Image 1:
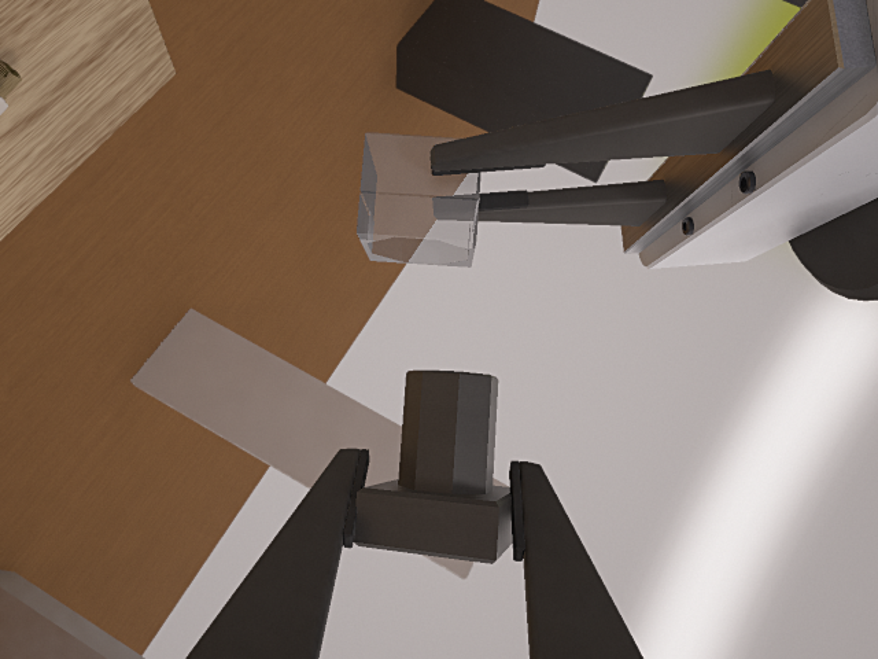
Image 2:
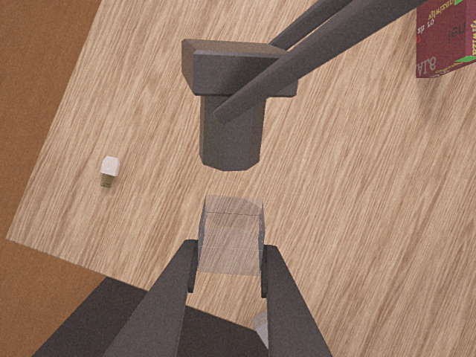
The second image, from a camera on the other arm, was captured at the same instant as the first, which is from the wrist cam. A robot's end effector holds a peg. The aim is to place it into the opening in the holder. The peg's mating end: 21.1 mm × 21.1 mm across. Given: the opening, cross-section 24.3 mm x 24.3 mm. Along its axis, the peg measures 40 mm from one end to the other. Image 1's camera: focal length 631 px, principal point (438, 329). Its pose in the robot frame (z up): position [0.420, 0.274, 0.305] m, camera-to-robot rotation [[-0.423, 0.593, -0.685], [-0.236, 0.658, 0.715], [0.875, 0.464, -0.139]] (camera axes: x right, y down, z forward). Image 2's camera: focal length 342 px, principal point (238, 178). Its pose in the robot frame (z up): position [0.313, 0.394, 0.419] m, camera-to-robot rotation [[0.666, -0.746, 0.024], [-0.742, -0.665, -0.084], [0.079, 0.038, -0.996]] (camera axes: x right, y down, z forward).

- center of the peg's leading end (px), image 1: (452, 373)
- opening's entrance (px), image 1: (418, 251)
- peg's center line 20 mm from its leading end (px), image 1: (447, 457)
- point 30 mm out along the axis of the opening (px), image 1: (409, 374)
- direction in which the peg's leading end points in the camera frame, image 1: [0.07, -0.99, 0.13]
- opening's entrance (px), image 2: (233, 211)
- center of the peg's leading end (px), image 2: (228, 159)
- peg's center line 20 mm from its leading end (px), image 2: (232, 106)
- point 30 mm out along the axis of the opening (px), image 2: (237, 147)
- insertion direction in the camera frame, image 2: [-0.07, 0.89, 0.44]
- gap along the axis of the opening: 2.90 cm
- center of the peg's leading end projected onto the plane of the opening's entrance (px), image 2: (224, 224)
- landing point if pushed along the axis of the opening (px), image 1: (460, 257)

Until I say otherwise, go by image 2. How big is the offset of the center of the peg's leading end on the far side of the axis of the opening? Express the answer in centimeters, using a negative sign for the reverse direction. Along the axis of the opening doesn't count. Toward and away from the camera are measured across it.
-1.03

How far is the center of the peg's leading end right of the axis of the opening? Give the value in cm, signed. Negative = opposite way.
-0.32

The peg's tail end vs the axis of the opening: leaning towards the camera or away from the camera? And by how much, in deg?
0 deg

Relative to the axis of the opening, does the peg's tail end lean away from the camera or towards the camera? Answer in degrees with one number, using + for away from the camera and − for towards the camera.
0
